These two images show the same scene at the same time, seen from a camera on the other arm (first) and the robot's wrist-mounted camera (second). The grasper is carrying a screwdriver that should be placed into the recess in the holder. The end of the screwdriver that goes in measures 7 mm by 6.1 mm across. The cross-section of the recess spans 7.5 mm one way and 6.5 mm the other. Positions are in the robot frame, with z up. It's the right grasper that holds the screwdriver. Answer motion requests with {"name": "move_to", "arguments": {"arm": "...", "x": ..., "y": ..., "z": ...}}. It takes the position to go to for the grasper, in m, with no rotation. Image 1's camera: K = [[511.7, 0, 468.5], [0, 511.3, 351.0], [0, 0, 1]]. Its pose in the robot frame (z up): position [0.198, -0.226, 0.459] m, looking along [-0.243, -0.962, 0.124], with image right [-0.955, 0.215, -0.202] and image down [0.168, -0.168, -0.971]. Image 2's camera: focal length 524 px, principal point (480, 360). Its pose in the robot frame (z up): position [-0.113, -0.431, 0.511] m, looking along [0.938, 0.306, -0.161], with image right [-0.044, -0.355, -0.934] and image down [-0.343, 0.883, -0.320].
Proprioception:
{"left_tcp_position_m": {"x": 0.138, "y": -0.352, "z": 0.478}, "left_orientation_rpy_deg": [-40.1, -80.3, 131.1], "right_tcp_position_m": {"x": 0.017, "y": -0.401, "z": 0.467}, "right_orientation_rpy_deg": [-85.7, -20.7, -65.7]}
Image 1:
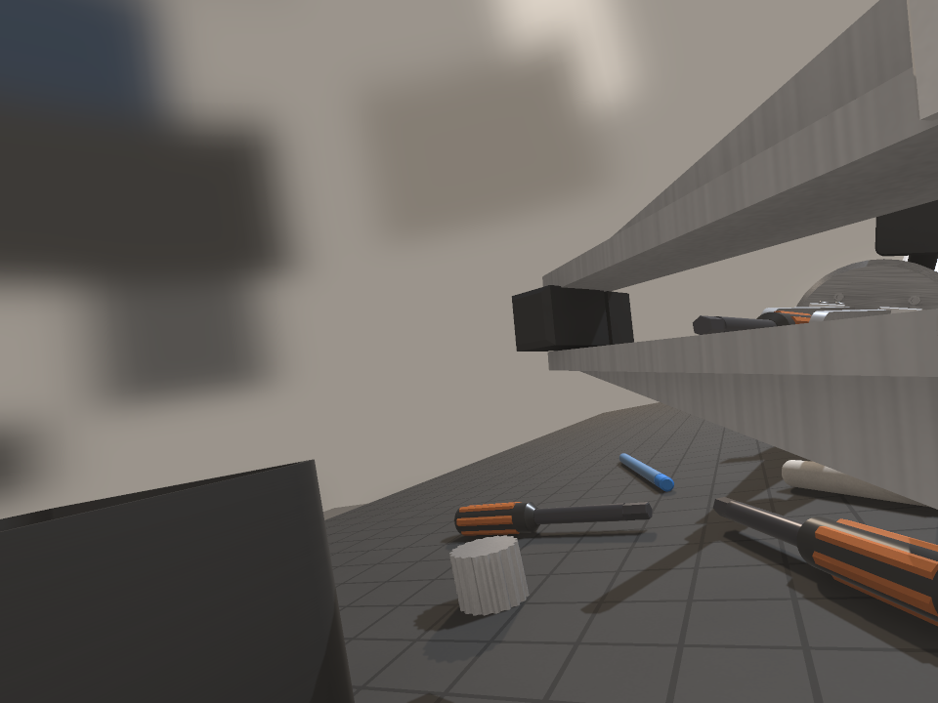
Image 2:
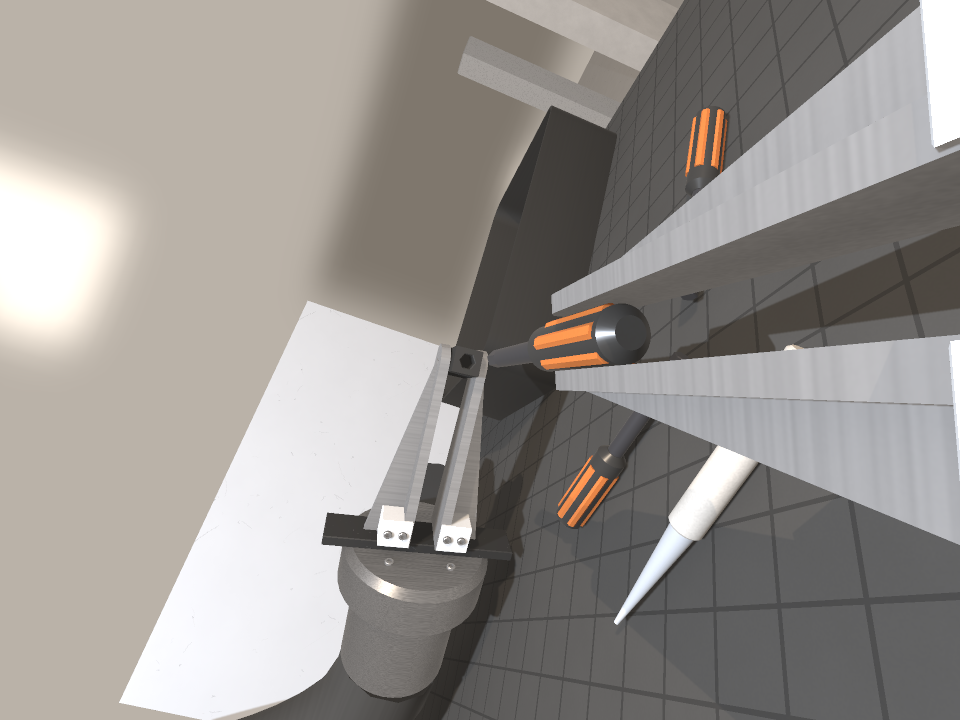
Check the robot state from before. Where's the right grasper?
{"x": 0.017, "y": -0.401, "z": 0.467}
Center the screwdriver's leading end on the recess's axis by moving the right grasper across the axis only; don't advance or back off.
{"name": "move_to", "arguments": {"arm": "right", "x": 0.018, "y": -0.402, "z": 0.467}}
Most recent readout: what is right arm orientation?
[-85.7, -20.7, -65.7]
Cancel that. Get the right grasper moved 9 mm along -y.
{"name": "move_to", "arguments": {"arm": "right", "x": 0.017, "y": -0.410, "z": 0.467}}
